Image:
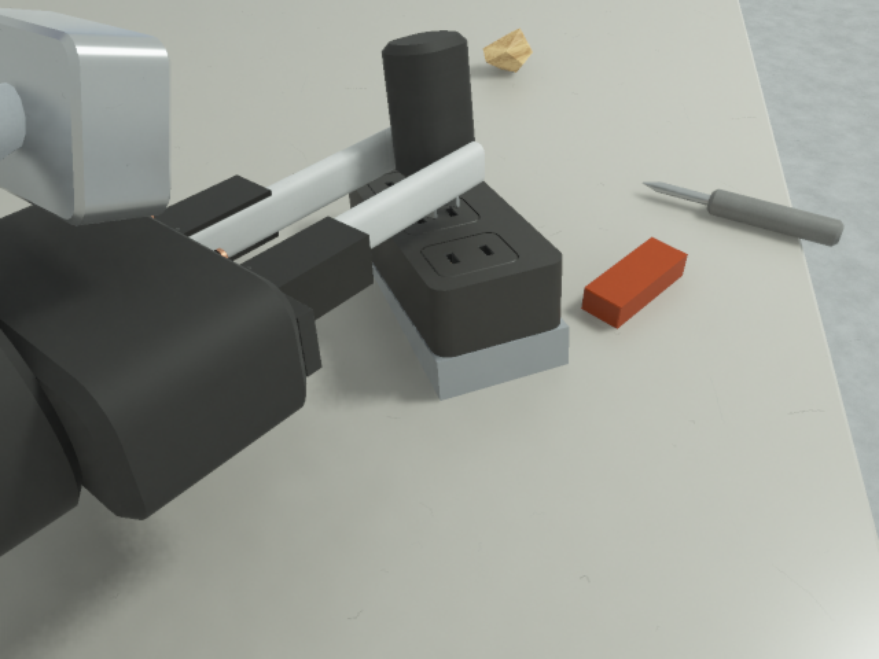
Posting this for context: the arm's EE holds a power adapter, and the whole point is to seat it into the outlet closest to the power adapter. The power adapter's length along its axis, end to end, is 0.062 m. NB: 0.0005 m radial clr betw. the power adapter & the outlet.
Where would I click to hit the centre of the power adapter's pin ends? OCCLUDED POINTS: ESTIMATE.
(441, 211)
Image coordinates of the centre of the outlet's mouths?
(435, 215)
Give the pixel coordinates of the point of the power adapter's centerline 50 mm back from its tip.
(427, 74)
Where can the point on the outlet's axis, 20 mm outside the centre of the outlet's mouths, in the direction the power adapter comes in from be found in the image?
(431, 165)
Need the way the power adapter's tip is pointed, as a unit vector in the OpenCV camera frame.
[0.09, 0.88, 0.47]
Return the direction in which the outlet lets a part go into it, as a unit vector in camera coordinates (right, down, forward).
[0.05, 0.82, 0.57]
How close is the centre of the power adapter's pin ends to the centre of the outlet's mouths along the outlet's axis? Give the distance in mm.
2.7 mm
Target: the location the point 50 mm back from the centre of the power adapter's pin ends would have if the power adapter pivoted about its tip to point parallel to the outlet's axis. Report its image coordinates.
(433, 78)
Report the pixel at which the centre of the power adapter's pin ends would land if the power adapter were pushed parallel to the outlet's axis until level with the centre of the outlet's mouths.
(441, 218)
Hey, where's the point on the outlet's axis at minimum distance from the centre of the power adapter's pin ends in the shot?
(434, 208)
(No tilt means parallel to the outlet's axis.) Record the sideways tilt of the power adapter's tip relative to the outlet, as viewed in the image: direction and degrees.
Right, 2.1°
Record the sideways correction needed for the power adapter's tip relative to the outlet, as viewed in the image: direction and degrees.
Left, 2.1°
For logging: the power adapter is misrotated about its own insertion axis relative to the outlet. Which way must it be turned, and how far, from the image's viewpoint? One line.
clockwise 27.8 degrees
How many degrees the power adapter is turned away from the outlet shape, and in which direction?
27.8° counterclockwise
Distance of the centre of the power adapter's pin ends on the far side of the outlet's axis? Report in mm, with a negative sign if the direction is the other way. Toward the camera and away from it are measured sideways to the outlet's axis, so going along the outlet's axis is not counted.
-3.0
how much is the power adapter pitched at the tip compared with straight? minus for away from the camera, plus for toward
+6.3°
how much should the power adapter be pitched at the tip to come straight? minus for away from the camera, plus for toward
-6.3°
